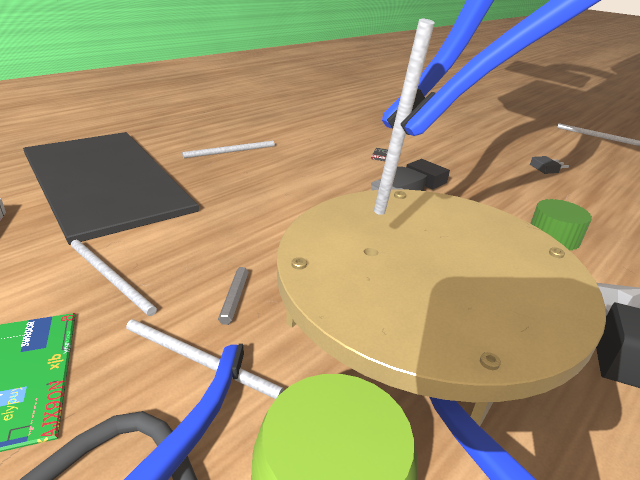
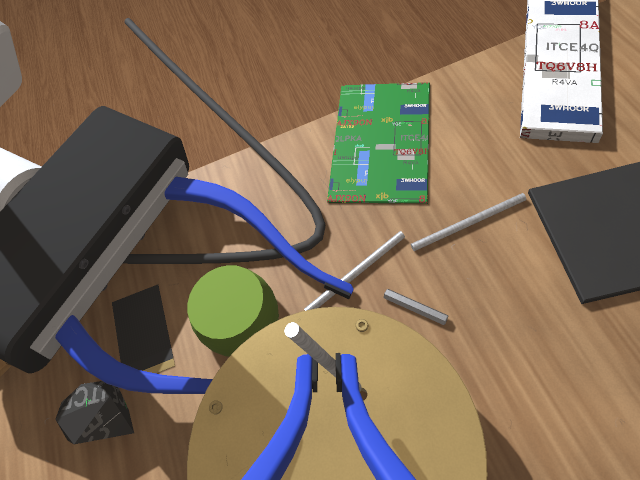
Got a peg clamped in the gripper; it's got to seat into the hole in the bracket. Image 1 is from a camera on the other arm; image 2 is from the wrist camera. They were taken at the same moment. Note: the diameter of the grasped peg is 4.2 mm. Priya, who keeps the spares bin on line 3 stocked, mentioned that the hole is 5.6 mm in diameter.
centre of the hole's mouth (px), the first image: x=370, y=252
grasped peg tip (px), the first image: x=379, y=210
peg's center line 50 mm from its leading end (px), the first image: x=413, y=76
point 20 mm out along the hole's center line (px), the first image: x=377, y=205
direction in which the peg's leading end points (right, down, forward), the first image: [-0.11, 0.73, 0.67]
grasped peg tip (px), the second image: x=356, y=387
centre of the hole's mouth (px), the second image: x=360, y=394
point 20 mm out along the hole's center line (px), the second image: x=355, y=383
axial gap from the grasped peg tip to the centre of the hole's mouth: 17.7 mm
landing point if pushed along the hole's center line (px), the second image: x=360, y=397
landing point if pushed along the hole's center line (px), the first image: x=373, y=251
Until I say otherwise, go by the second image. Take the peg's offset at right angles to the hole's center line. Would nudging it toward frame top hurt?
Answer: No
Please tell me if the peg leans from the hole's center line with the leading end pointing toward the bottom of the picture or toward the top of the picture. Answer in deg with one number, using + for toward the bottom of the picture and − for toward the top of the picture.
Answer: 2
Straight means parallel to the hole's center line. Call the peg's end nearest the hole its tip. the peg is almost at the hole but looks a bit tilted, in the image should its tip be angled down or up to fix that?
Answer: its tip should be angled up.
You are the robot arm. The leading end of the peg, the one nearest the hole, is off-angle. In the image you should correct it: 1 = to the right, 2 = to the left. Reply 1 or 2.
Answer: 2
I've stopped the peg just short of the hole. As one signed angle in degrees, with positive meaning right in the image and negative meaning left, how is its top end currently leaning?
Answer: -10°
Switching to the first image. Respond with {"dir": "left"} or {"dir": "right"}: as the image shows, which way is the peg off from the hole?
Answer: {"dir": "right"}
